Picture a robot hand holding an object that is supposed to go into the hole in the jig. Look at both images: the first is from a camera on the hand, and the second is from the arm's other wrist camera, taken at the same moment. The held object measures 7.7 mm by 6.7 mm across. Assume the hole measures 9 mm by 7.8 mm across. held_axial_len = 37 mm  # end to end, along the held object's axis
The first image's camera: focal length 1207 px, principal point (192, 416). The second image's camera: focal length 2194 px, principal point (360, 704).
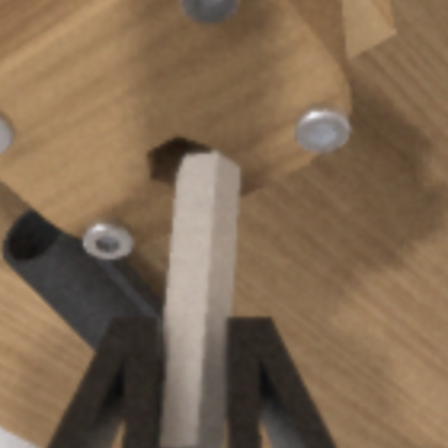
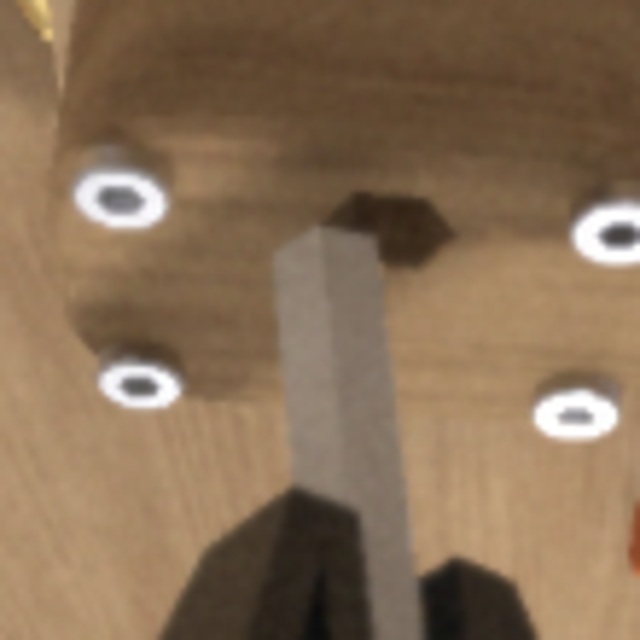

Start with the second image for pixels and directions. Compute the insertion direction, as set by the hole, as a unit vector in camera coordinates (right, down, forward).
[0.06, -0.92, 0.40]
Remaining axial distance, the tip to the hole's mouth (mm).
3.0 mm
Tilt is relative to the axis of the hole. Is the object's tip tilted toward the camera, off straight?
No.
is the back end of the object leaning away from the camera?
no
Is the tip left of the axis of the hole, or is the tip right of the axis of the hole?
left
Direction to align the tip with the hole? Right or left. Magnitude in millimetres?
3.7 mm right
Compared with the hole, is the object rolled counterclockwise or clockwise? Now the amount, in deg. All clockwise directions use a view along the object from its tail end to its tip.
21 degrees clockwise
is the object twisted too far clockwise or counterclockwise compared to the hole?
clockwise
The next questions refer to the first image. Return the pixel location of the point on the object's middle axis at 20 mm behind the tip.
(197, 319)
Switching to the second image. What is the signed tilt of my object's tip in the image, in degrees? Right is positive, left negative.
-8°
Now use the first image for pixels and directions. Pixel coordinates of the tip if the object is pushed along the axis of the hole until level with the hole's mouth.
(208, 153)
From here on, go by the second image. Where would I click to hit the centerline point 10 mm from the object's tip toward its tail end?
(340, 388)
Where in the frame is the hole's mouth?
(387, 233)
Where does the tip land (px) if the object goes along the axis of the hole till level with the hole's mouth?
(330, 225)
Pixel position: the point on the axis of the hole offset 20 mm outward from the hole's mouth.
(370, 501)
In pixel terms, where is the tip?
(327, 264)
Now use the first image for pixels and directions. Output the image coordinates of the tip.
(208, 171)
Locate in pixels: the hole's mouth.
(181, 165)
